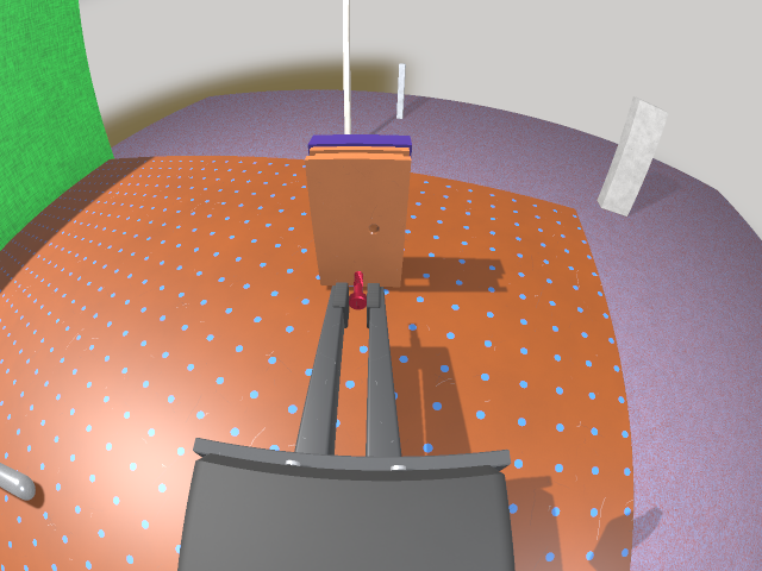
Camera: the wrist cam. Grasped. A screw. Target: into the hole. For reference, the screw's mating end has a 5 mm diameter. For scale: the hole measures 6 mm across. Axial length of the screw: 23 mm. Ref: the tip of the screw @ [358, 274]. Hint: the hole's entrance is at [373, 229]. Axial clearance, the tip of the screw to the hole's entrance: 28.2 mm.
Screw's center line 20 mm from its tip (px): [358, 299]
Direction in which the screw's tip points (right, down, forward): [-0.04, -0.68, 0.73]
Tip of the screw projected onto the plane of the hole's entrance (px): [361, 242]
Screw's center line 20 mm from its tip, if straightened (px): [356, 301]

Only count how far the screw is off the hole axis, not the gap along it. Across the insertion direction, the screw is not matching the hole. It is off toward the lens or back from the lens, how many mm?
Back from the lens, 11 mm.
